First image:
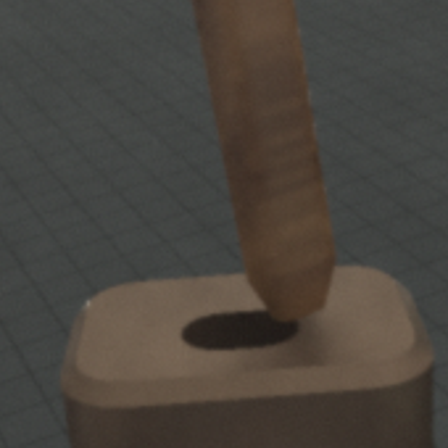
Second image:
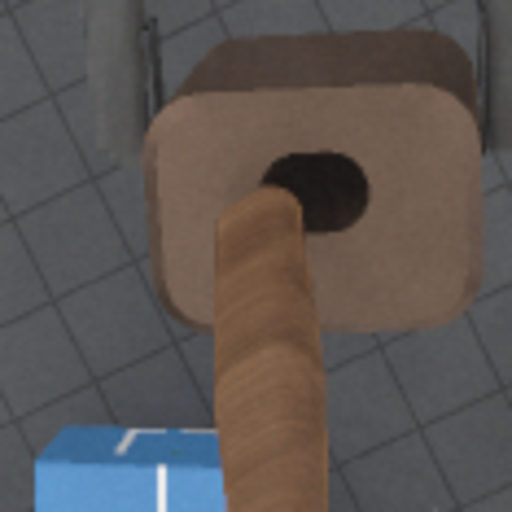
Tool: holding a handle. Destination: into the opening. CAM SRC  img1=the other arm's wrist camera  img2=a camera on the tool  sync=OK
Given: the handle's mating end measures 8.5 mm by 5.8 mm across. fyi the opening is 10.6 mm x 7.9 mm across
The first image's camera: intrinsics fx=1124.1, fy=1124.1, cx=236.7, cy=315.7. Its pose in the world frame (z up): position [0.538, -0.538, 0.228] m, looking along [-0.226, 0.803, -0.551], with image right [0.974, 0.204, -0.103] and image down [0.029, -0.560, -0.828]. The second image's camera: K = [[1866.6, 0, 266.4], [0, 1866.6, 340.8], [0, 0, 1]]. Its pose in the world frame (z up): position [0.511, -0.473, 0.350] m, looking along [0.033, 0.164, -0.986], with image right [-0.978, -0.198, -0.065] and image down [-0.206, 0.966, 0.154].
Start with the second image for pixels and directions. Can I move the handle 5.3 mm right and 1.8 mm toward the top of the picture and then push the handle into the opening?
Not yet. Tilt the handle's rear end 7 deg left, pivoting on its leading end. Roll it 28 deg clockwise, as seen from its rear end. Then make that move, and push it straight in.
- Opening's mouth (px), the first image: [240, 329]
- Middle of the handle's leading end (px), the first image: [299, 310]
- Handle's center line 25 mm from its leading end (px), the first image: [248, 31]
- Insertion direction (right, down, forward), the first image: [0.07, 0.91, 0.42]
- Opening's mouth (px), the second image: [314, 193]
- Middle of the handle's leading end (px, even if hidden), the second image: [257, 211]
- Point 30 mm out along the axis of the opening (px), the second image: [288, 279]
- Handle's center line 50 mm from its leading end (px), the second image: [270, 406]
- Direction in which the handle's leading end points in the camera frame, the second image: [-0.02, -0.34, 0.94]
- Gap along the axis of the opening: 0.8 mm
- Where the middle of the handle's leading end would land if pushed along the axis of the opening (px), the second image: [258, 209]
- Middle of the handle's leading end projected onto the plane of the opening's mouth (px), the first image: [299, 318]
